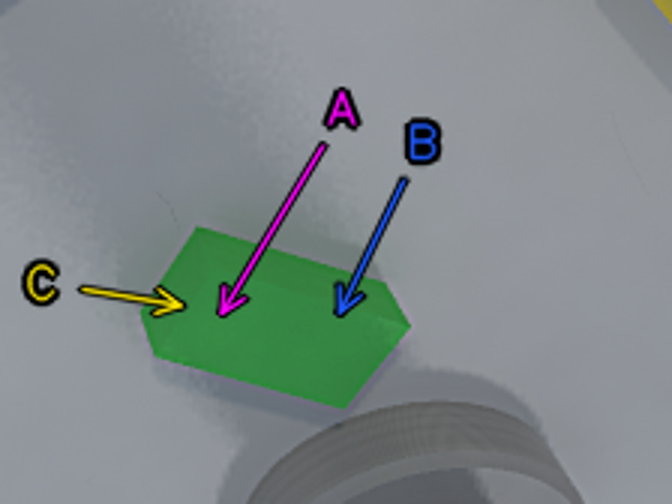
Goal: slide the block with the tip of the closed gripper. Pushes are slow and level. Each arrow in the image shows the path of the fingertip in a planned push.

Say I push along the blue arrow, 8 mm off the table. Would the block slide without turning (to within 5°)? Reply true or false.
false
